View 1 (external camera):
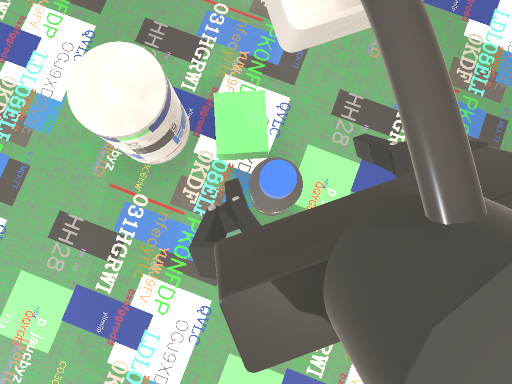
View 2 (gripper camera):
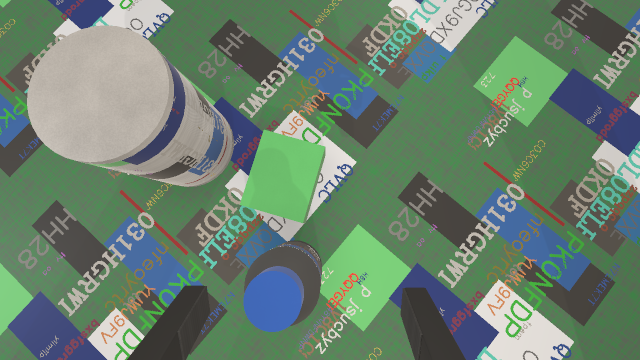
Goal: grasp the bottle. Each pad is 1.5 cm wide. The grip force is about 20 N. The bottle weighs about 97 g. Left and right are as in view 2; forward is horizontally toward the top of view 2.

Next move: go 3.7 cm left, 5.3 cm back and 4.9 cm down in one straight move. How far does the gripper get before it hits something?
All the way
